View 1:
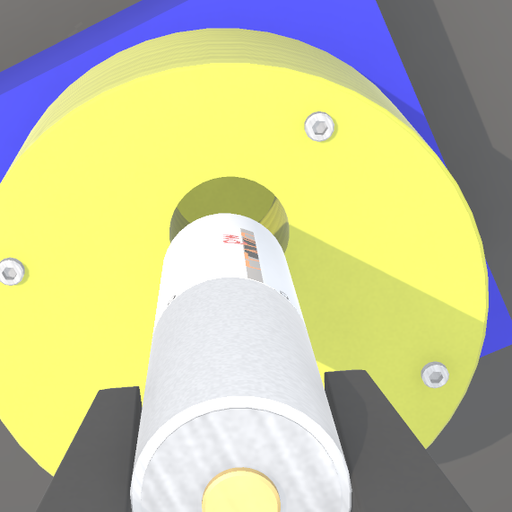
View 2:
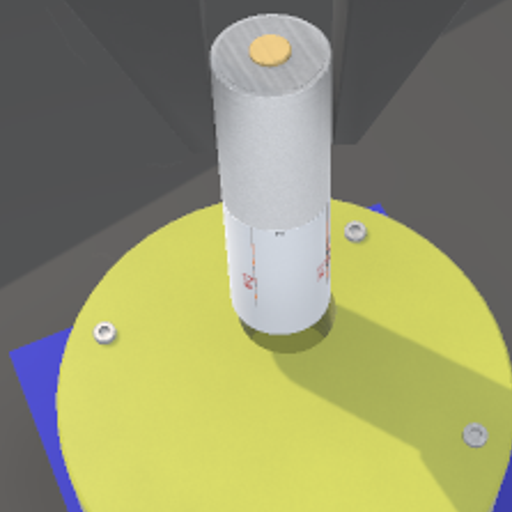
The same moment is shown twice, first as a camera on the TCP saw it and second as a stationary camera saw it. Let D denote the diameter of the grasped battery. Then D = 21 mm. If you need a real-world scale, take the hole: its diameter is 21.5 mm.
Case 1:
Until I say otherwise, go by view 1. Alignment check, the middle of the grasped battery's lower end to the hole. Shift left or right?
Right

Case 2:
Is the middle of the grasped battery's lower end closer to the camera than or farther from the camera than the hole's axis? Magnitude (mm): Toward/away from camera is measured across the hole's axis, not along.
Farther, 2.4 mm

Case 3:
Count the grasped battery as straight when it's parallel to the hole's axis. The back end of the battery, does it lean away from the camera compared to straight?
No

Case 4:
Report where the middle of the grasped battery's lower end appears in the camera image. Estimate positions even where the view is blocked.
(224,273)

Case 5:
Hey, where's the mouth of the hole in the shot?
(229,233)

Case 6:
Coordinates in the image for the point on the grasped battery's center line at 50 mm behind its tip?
(234,406)

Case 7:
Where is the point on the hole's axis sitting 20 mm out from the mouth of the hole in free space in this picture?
(234,281)

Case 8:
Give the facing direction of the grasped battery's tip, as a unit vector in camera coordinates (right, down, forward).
[0.02, -0.22, 0.98]

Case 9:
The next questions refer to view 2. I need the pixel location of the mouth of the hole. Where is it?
(287,309)

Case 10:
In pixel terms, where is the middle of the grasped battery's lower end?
(280,294)

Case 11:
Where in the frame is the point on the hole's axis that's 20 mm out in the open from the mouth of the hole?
(286,263)

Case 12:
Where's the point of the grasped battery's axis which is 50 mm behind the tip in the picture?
(273,132)

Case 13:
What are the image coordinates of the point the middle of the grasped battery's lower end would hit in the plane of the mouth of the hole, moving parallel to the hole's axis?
(281,319)

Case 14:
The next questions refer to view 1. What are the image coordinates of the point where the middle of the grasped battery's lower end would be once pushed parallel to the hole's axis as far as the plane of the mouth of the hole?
(222,246)
